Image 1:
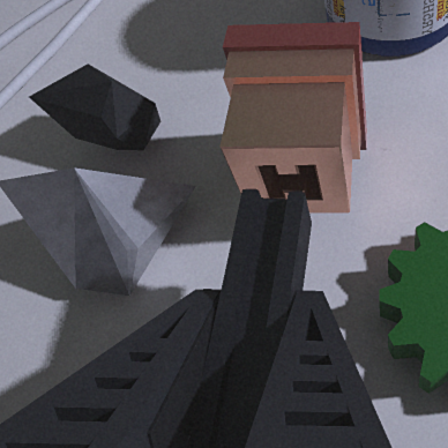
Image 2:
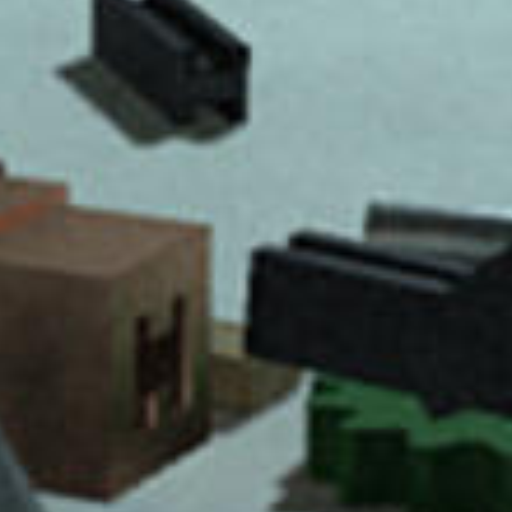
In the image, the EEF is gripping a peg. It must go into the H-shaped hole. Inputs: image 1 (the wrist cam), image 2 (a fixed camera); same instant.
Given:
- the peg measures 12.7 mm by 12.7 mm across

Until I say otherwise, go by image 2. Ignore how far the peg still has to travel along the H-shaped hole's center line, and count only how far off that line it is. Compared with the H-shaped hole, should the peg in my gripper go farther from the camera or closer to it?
It should go farther from the camera.

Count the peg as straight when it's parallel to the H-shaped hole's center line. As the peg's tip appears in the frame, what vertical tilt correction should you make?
Tip tilted down

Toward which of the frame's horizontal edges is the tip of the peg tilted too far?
Toward the top edge

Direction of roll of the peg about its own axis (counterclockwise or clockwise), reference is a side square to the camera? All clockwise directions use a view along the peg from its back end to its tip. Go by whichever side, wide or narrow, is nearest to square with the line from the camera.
Counterclockwise

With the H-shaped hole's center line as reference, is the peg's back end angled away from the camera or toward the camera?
Toward

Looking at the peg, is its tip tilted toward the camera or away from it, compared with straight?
away
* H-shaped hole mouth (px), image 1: (290, 183)
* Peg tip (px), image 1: (279, 203)
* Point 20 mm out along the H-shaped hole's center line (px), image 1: (281, 256)
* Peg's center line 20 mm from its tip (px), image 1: (264, 292)
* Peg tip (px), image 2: (267, 290)
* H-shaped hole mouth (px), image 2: (163, 363)
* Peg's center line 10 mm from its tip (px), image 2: (345, 308)
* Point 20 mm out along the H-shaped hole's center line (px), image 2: (320, 387)
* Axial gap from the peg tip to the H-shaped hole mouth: 13 mm
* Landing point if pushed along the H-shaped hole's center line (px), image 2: (166, 275)
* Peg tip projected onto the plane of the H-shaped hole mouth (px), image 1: (285, 156)
